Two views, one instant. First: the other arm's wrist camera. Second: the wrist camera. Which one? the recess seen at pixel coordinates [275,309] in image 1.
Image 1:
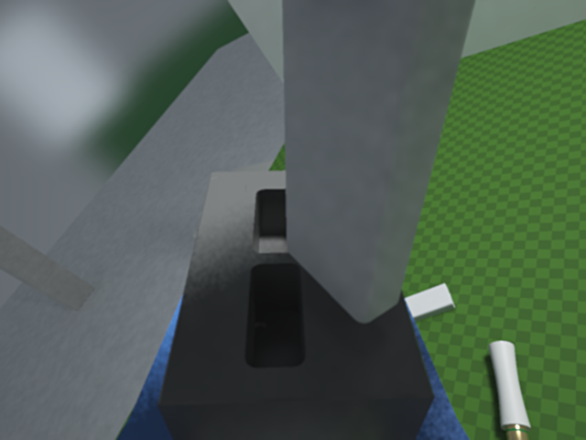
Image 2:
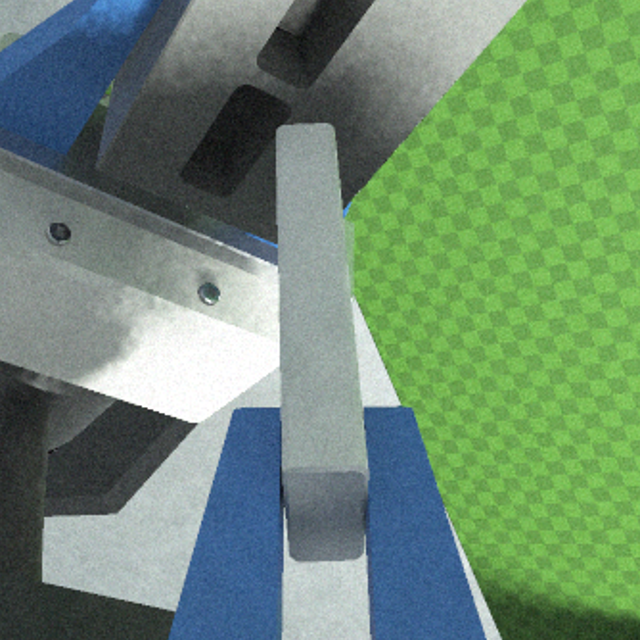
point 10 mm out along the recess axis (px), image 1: (273, 270)
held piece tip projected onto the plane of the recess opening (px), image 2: (305, 157)

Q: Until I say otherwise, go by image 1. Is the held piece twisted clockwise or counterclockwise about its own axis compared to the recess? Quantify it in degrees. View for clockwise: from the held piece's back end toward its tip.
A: counterclockwise, 34°

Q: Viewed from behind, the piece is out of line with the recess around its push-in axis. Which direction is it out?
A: Counterclockwise

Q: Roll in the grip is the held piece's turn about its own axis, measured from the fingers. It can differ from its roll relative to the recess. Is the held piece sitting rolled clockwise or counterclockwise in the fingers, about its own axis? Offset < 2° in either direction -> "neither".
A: neither
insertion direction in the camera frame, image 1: [0.00, 0.77, 0.64]
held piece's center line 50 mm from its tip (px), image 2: (322, 449)

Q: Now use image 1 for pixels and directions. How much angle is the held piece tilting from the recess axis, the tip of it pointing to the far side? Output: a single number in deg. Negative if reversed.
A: 0

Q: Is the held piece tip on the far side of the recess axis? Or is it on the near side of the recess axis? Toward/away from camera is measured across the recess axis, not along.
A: far side

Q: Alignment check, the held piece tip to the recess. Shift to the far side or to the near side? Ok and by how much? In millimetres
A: near side, 4.4 mm
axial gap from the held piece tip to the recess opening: 5.0 mm
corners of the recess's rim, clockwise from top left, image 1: (251, 264), (300, 262), (306, 366), (243, 368)
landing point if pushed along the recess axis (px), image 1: (337, 292)
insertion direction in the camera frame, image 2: [-0.02, -0.71, 0.70]
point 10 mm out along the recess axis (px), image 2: (232, 184)
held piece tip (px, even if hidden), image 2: (306, 177)

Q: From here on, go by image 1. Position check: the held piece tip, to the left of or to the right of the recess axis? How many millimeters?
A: right, 11.2 mm

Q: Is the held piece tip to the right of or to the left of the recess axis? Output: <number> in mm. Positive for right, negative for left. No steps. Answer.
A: +11.2
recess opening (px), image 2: (233, 144)
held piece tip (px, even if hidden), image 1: (338, 273)
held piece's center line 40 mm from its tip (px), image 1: (362, 36)
